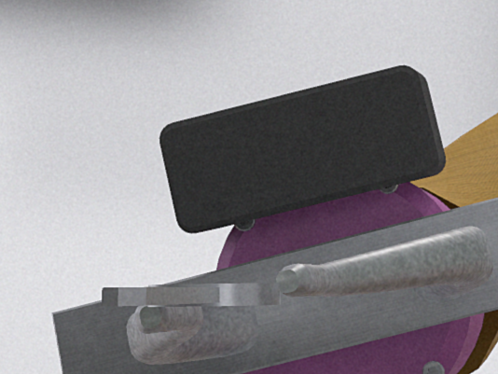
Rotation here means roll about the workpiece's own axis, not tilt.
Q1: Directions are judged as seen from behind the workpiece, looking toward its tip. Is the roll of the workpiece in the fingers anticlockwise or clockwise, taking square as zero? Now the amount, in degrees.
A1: Anticlockwise, 13°
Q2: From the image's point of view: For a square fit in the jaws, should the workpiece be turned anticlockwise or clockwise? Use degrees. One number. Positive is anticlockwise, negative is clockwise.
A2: 13
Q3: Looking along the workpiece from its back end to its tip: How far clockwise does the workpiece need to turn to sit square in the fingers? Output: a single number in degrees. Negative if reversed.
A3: 13
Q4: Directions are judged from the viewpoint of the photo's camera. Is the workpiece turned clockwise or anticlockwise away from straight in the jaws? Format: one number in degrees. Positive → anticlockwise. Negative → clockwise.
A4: -13
